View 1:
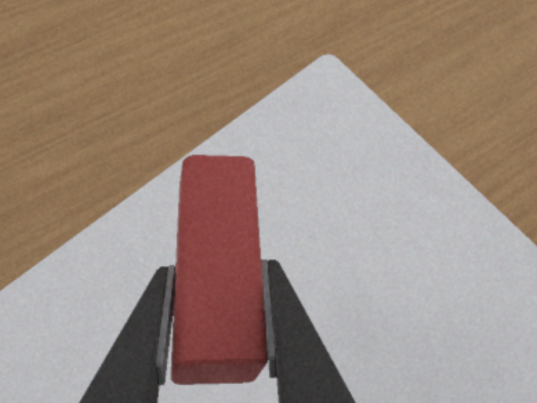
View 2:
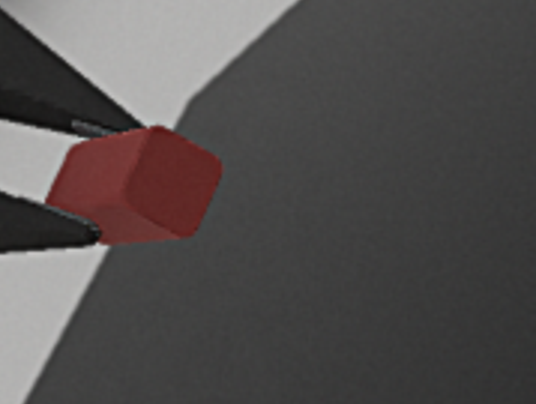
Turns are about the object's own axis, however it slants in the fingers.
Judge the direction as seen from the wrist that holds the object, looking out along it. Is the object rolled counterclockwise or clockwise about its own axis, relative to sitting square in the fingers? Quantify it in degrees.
10.2 deg clockwise
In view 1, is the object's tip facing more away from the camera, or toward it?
away
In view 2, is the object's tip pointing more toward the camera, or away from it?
toward
